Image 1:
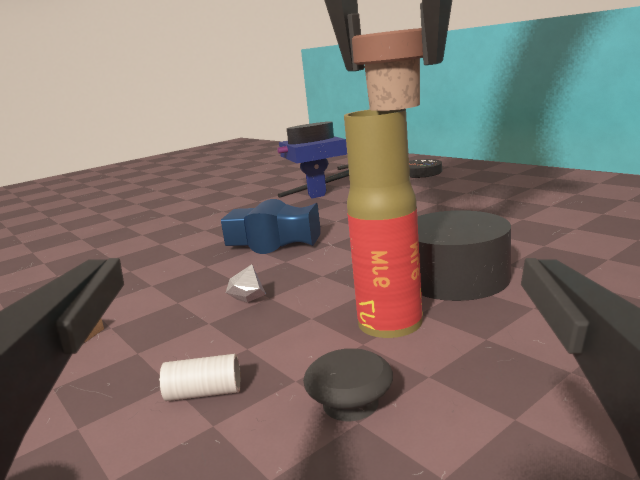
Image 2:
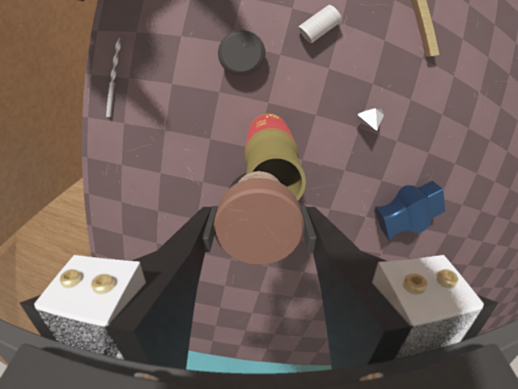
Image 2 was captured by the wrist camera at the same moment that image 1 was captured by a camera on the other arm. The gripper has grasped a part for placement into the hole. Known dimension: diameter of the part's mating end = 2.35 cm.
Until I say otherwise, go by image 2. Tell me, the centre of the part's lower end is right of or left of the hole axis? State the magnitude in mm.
8.0 mm left
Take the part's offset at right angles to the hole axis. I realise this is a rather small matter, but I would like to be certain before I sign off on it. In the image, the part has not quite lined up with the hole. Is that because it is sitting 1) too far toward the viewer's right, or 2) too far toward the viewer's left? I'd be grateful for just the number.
2
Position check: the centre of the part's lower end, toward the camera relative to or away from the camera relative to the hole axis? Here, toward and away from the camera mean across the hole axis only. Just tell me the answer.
away
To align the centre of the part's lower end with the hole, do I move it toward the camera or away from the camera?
toward
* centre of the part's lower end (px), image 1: (394, 107)
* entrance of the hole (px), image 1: (374, 112)
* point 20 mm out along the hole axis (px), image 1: (371, 65)
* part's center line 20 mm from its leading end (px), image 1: (391, 59)
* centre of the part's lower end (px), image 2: (259, 194)
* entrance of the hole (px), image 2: (275, 183)
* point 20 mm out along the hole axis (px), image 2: (278, 203)
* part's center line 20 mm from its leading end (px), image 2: (259, 216)
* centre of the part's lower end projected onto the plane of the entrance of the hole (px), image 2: (259, 192)
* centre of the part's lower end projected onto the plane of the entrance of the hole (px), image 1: (394, 110)
